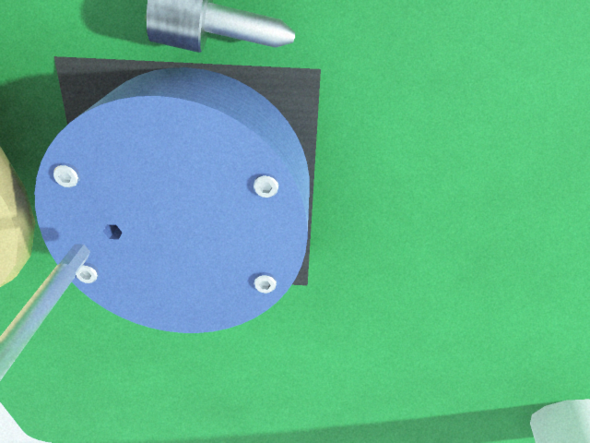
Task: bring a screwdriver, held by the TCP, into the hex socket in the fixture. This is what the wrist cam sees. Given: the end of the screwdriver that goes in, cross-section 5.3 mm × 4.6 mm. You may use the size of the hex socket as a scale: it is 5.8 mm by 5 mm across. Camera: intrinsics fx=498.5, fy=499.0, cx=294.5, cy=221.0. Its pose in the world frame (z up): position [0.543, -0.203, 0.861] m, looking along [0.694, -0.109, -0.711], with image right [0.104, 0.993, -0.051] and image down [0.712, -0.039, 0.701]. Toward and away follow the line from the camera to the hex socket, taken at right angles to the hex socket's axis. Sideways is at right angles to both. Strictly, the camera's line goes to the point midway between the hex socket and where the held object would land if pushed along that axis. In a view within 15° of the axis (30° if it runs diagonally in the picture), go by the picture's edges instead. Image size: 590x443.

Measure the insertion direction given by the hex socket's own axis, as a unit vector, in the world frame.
[0.25, -0.03, -0.97]
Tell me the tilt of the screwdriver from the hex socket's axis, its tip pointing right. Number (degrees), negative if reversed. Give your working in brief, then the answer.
Tip at x=81, y=250
30 mm back along its center line: x=25, y=324
If it were straight, that would be at x=26, y=323
The difference has a component of 0.2 px left
At about 4.67 px/mm, that's 0.2 / 4.67 = 0.0 mm
Its rear end leans asin(0.0 / 30) = 0° that way
Answer: 0
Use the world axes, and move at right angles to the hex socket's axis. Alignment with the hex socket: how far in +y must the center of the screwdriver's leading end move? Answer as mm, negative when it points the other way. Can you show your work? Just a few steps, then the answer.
Move right ≈ 3.9 mm, along [0.68, 0.72, 0.15]
Move away from the camera ≈ -3.1 mm, along [0.69, -0.70, 0.20]
y: 3.9 × 0.72 + -3.1 × -0.7 = 5.0 mm
Answer: 5.0
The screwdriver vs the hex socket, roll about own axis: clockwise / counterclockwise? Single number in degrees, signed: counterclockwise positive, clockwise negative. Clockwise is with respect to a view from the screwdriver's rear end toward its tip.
3
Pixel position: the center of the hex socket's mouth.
x=112, y=232
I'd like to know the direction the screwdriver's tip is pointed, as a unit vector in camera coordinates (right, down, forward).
[0.05, -0.51, 0.86]
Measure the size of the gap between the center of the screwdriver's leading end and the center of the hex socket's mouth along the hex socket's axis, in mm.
10.3 mm
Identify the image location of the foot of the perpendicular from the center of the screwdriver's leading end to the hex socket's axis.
x=99, y=251
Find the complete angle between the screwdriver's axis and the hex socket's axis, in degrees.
1°
